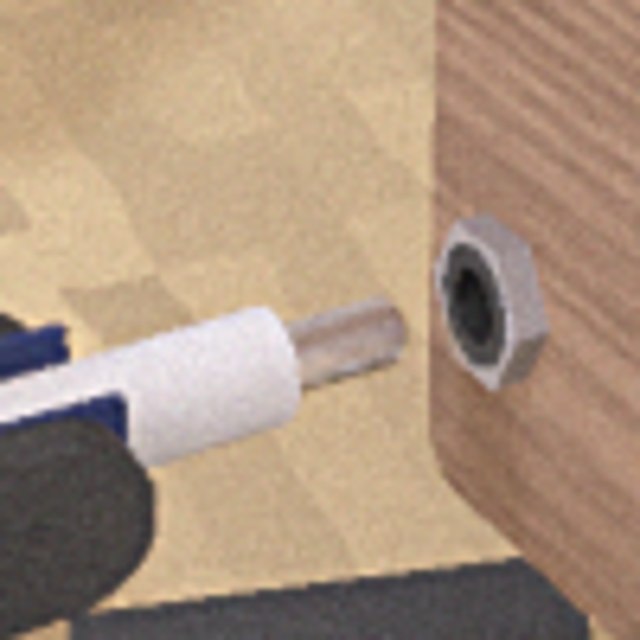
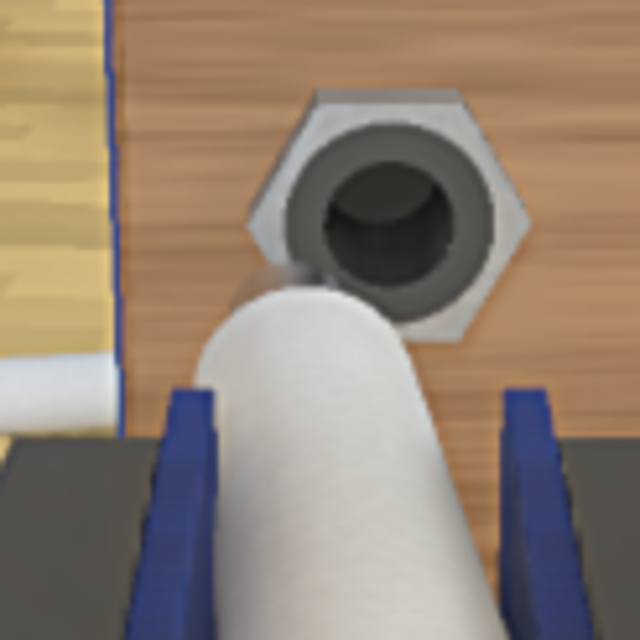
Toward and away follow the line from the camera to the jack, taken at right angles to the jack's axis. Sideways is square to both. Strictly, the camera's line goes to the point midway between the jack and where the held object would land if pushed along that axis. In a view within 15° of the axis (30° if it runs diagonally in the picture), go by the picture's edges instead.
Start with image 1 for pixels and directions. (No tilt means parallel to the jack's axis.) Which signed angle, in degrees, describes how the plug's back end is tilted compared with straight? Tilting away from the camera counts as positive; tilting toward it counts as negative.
-3.1°

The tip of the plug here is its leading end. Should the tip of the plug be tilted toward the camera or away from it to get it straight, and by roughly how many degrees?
Toward the camera, 3.1°

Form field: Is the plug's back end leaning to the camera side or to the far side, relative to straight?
The back end leans 3.1° to the camera side.

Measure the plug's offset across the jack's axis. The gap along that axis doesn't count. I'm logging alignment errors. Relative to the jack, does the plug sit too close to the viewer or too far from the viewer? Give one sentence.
It sits too far from the viewer.

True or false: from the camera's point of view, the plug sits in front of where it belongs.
False
